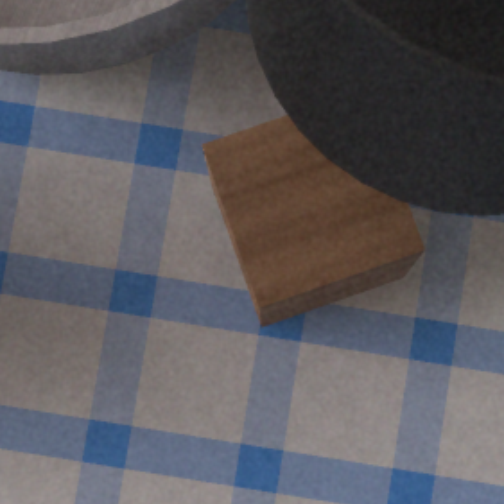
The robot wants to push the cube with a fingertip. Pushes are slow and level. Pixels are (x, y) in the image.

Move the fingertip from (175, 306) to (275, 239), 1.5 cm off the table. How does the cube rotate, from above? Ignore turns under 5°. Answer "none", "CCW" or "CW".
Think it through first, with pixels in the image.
In the image, it goes mostly right.
The center of mass is at (310, 216).
The push's line passes through the center of mass.
Pushing right, through the center of mass, slides it with almost no turn.
Answer: none
